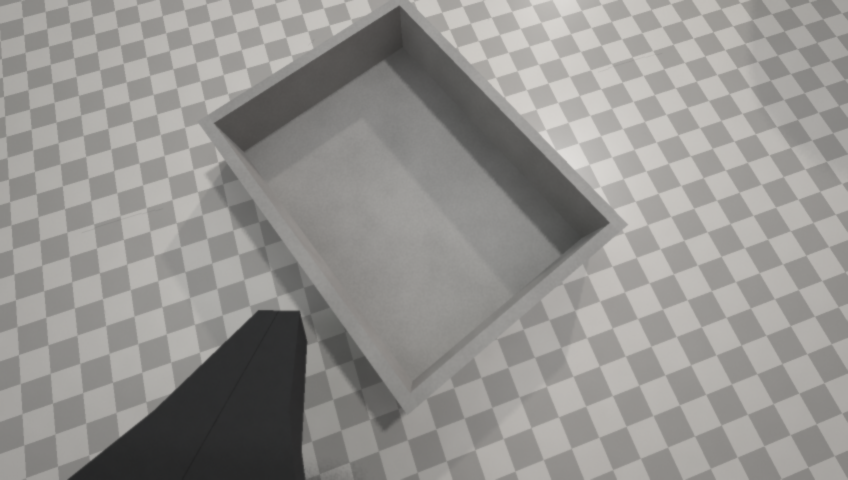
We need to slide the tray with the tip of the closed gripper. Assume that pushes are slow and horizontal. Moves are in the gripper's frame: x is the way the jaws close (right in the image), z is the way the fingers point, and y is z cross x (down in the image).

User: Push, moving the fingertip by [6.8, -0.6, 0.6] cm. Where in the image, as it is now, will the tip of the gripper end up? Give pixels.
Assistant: [502, 296]

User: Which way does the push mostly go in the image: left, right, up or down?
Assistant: right

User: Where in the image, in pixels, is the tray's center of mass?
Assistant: [406, 189]

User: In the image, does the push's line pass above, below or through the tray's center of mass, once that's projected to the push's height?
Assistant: Below it

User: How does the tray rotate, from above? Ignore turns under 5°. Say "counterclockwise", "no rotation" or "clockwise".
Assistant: counterclockwise

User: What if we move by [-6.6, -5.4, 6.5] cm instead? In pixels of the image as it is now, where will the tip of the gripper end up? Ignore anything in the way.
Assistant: [149, 102]
